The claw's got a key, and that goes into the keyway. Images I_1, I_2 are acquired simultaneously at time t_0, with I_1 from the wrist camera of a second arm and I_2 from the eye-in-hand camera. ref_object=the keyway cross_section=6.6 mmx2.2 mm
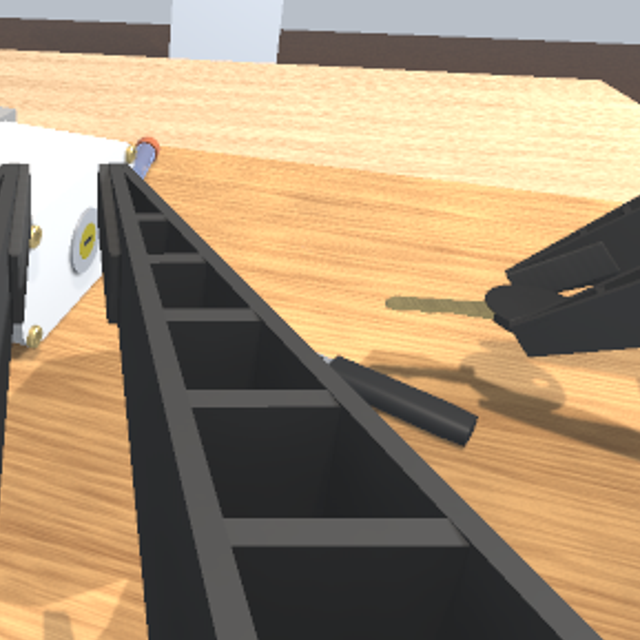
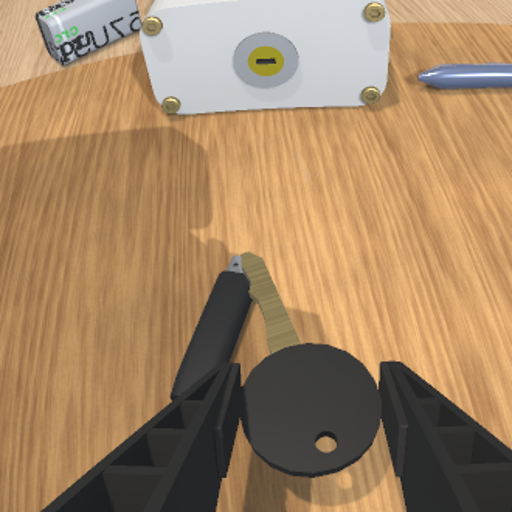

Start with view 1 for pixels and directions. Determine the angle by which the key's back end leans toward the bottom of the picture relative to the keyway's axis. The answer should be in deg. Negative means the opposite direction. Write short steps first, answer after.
Tip at [386, 303]
30 mm back along its center line: [502, 311]
If it were straight, that would be at [512, 333]
The difference has a component of 20.2 px toward the top of the picture
At about 3.82 px/mm, that's 20.2 / 3.82 = 5.3 mm
Its back end leans asin(5.3 / 30) = 10° that way, so its tip points toward the bottom of the picture
Answer: -10
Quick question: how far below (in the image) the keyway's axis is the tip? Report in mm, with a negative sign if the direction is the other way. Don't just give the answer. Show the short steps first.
Tip at [386, 303], keyway at [87, 240]
Gap along the axis ≈ 90.3 mm
Pushed straight in, it lands at [87, 233]
Its miss has a component of 7.4 px toward the top of the picture
Scale that way ≈ 3.07 px/mm
Offset = 7.4 / 3.07 = 2.4 mm
Answer: -2.4
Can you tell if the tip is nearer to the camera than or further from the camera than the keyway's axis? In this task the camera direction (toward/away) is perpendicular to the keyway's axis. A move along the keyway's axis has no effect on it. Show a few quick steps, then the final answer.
View 1: tip at [386, 303], keyway at [87, 240]
View 2: tip at [245, 255], keyway at [265, 61]
Let g be the gap along the axis, d the offset away from view 1's camera, and s the offset downward in view 1
s ≈ -2.4 mm
In view 1 it looks 83.2 mm out along the axis: 0.93 g + 0.37 d = 83.2
In view 2 it looks -0.8 mm across the axis (right is positive): 0.94 d - 0.35 s = -0.8
Solving: g = 90.2 mm, d = -1.7 mm
Answer: nearer
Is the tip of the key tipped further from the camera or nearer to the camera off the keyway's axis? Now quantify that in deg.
18° nearer
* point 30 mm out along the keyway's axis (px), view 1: [175, 261]
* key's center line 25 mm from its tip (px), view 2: [284, 346]
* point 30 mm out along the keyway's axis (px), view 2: [261, 109]
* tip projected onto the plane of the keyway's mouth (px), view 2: [264, 54]
